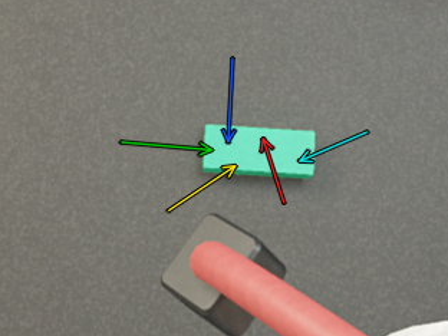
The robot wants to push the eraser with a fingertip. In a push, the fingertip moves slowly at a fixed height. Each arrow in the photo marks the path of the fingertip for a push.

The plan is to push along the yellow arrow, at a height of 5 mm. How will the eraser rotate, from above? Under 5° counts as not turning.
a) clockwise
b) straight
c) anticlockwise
a
